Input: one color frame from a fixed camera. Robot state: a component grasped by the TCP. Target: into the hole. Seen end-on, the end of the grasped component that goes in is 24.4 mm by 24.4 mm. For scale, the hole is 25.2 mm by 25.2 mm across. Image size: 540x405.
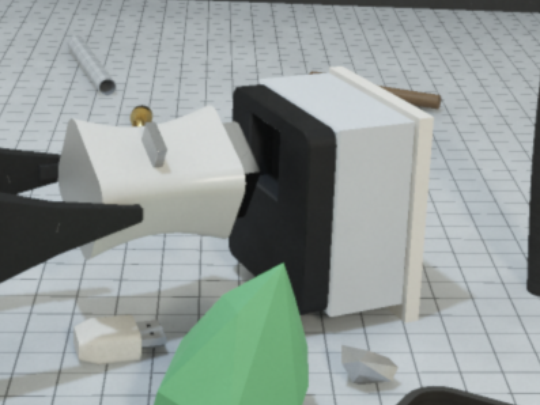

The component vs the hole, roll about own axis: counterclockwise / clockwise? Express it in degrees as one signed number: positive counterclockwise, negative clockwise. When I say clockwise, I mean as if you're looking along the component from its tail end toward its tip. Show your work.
Across its tip, its midline runs from (231, 145) to (253, 193)
Matched to the hole, that would run from (228, 159) to (255, 179)
So it's rolled about 29° clockwise
So: -29

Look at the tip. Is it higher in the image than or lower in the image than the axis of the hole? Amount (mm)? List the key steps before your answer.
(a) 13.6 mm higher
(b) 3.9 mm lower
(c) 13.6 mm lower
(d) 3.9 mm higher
Tip at (242, 169), hole at (263, 155)
Gap along the axis ≈ 11.3 mm
Pushed straight in, it lands at (270, 165)
Its miss has a component of 10.7 px down in the image
Scale that way ≈ 2.74 px/mm
Offset = 10.7 / 2.74 = 3.9 mm
So: b

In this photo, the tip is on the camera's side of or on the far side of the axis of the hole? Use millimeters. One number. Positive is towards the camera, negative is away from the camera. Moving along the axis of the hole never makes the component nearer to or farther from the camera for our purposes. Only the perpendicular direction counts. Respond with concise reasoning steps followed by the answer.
Tip at (242, 169), hole at (263, 155)
Gap along the axis ≈ 11.3 mm
Pushed straight in, it lands at (270, 165)
Its miss has a component of 6.2 px towards the camera
Scale that way ≈ 1.12 px/mm
Offset = 6.2 / 1.12 = 5.5 mm
So: 5.5

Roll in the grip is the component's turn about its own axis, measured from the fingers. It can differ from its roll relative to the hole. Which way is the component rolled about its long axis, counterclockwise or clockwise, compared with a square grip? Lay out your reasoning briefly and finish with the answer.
Across its tip, its midline runs from (231, 145) to (253, 193)
Square in the fingers, that would run from (228, 159) to (255, 179)
So it's rolled about 29° clockwise
So: Clockwise
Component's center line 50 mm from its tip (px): (107, 185)
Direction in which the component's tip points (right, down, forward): [0.85, -0.09, 0.51]
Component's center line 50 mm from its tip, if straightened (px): (106, 185)
